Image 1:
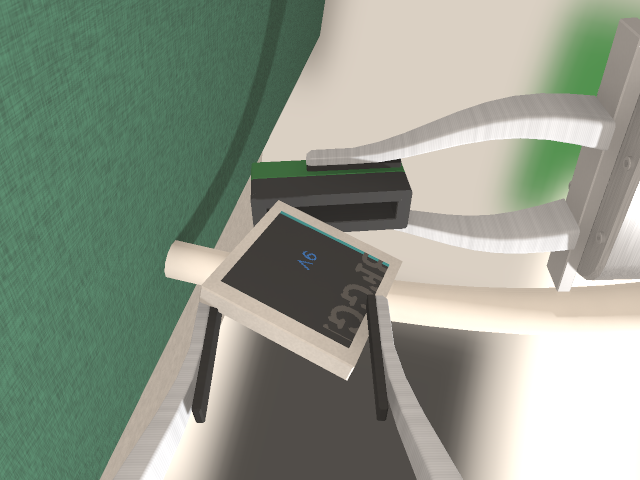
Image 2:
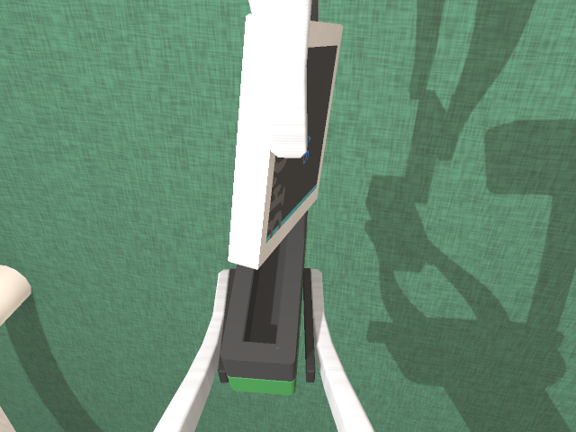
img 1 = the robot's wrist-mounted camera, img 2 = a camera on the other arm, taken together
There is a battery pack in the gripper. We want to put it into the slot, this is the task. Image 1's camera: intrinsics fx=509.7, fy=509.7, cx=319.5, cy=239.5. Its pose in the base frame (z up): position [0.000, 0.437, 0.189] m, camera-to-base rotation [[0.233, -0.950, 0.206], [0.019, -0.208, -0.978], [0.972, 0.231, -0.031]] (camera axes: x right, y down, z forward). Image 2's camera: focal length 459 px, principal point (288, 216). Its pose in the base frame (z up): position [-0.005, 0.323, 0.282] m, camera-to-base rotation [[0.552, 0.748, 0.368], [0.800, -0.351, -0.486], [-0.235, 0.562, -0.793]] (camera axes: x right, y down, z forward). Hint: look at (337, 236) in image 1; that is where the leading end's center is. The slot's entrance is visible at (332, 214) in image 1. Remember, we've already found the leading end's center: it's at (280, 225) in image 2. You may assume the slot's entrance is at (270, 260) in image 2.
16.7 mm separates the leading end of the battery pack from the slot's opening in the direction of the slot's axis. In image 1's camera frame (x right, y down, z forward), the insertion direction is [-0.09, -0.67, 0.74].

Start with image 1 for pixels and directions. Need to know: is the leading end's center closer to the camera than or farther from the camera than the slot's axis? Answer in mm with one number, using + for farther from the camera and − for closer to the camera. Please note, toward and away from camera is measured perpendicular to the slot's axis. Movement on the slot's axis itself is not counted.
-3.4
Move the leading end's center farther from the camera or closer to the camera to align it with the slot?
farther
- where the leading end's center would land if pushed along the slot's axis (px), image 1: (332, 207)
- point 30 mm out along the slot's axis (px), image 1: (341, 270)
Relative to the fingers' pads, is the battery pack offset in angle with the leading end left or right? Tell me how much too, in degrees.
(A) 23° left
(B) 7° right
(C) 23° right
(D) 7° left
C
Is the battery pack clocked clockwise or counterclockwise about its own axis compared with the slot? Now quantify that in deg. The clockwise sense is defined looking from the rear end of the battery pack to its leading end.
clockwise, 15°
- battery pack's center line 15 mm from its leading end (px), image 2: (286, 171)
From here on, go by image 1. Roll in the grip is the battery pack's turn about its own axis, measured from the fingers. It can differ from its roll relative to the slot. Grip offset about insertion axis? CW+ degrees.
+16°
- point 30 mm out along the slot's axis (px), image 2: (264, 190)
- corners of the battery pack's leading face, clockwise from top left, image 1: (279, 200), (401, 260), (395, 272), (276, 213)
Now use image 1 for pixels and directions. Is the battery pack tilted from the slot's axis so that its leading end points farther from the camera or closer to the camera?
farther
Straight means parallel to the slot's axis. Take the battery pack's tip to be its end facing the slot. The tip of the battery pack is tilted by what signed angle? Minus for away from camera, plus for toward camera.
-10°
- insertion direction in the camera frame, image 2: [0.02, 0.63, 0.78]
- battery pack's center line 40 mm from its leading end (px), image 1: (287, 311)
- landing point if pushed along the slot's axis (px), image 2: (281, 261)
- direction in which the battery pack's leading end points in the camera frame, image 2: [-0.12, 0.91, 0.40]
